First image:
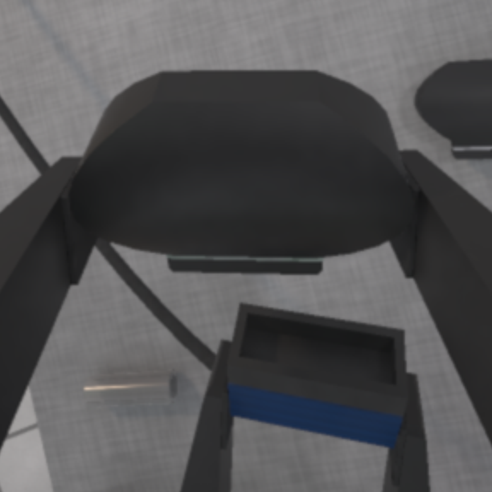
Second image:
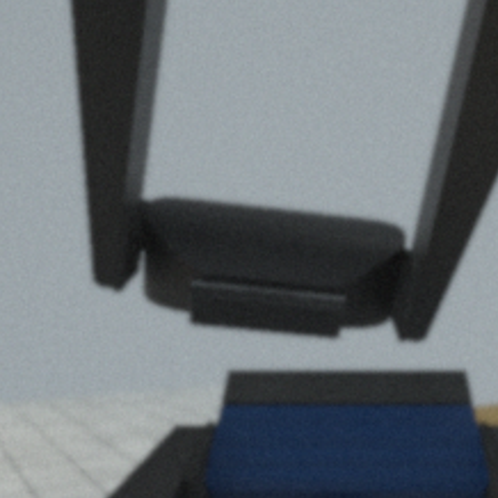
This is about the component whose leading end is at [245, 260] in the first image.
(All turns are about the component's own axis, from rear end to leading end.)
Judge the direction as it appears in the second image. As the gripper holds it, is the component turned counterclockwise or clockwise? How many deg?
4.0° counterclockwise
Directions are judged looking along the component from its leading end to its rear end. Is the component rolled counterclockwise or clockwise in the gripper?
counterclockwise
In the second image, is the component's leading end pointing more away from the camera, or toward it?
toward
